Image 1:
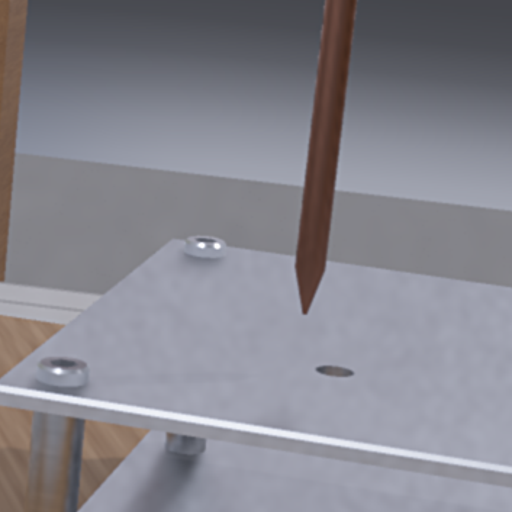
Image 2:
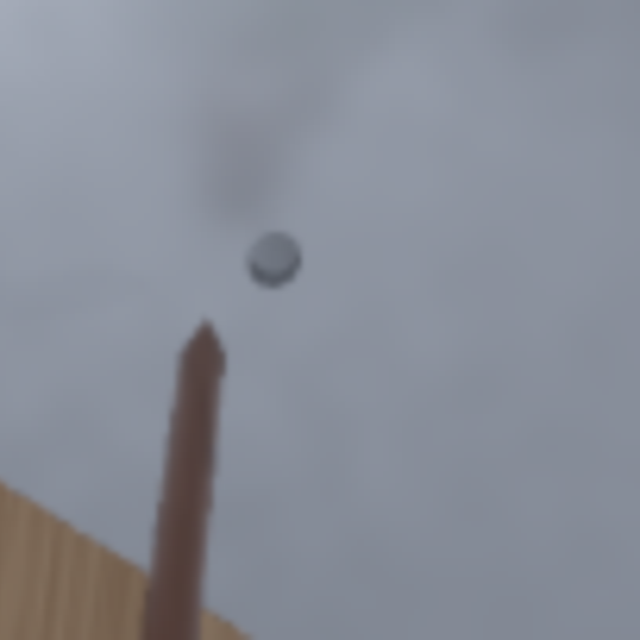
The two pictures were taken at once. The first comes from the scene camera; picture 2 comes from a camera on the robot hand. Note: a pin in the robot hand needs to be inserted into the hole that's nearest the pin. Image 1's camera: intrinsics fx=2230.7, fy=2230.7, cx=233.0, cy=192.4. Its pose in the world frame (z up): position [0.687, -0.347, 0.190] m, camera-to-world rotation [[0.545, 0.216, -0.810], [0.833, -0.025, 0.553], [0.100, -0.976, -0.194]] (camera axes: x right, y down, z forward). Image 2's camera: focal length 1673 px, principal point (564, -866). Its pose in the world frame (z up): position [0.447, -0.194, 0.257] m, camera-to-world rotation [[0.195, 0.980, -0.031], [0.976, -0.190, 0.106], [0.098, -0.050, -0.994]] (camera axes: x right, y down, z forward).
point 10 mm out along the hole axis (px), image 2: (262, 353)
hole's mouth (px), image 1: (334, 371)
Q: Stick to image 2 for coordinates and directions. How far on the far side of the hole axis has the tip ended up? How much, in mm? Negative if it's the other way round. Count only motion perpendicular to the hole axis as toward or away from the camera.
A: 1
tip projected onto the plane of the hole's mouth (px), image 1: (298, 372)
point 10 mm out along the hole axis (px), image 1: (345, 273)
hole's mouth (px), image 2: (273, 259)
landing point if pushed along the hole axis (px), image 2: (215, 267)
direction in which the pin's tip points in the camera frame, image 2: [-0.14, 0.13, 0.98]
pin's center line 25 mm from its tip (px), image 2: (175, 585)
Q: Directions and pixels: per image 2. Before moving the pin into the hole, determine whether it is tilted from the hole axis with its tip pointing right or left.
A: left
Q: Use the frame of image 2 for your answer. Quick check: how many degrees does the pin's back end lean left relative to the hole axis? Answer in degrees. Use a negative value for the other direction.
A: -2.0
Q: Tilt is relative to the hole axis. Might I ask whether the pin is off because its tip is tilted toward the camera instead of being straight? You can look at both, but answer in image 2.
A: No
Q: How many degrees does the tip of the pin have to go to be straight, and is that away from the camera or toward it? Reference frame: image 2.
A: 5.1°, toward the camera
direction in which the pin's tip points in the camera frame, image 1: [-0.11, 0.99, 0.10]
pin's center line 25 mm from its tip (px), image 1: (334, 59)
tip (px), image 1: (304, 314)
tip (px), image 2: (206, 321)
